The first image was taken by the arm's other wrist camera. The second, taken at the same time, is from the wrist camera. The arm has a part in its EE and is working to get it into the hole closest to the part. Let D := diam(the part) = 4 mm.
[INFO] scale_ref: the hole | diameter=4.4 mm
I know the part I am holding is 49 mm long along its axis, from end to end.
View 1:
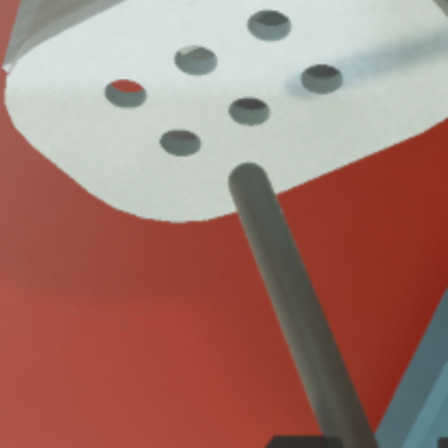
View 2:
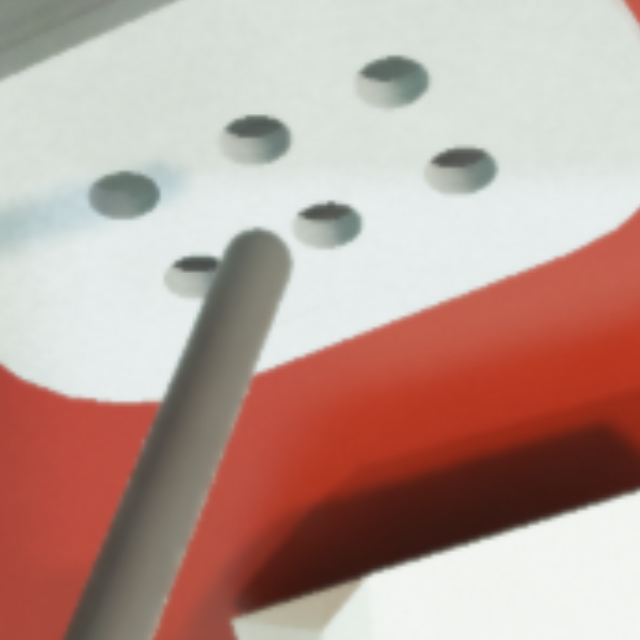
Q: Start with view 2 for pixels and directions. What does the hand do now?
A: Swing the part's rear end 20.8° right and 3.2° away from the camera, pivoting on its leading end. Then guide it straight in.
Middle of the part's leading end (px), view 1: (242, 168)
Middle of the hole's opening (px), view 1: (249, 111)
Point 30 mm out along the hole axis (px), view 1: (224, 368)
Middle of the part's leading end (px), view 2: (267, 238)
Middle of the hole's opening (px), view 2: (254, 140)
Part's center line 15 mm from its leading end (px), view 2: (185, 443)
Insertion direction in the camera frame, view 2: [0.00, -0.65, 0.76]
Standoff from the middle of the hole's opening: 7.5 mm
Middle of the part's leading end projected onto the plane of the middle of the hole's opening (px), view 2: (257, 140)
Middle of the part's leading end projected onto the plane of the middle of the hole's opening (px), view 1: (248, 111)
